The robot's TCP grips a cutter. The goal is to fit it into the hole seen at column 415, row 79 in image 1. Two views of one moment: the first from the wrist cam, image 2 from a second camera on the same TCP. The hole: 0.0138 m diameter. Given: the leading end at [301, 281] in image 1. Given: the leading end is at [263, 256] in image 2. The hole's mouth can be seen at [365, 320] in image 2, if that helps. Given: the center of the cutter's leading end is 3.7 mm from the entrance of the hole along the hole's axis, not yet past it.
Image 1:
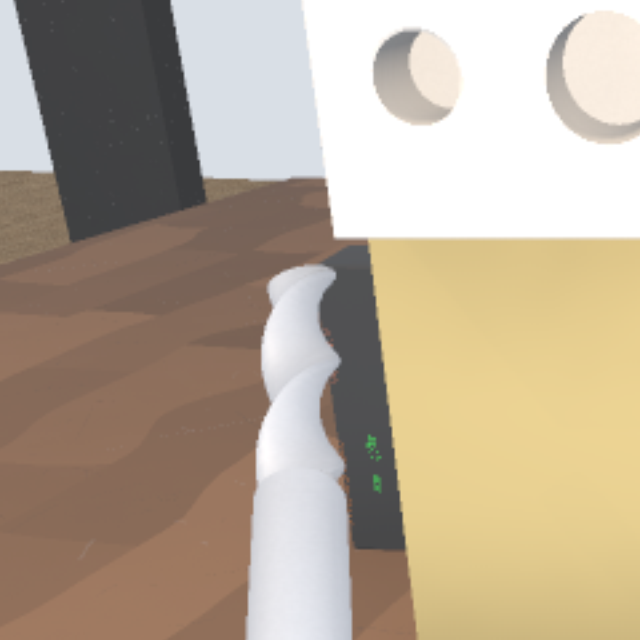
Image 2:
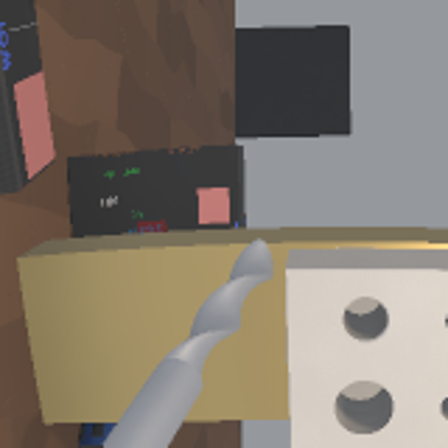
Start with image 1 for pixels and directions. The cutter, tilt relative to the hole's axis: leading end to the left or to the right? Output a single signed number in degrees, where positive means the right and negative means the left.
-13
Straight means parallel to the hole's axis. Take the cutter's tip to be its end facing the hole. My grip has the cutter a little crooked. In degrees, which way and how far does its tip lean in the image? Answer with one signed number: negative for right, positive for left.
13°
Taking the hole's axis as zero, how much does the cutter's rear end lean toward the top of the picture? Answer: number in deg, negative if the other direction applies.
-14
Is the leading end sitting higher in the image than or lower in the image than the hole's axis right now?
Lower
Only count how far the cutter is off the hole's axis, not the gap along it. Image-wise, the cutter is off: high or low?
Low
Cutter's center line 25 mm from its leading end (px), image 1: [301, 356]
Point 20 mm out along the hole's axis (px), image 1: [387, 90]
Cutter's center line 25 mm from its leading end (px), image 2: [235, 296]
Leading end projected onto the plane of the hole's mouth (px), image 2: [264, 253]
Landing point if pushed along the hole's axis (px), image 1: [308, 276]
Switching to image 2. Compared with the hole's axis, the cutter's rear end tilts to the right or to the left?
Left
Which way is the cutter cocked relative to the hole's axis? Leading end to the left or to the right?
Right
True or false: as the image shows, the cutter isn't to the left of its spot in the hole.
False
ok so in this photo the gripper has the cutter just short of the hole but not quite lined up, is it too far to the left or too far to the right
too far to the left
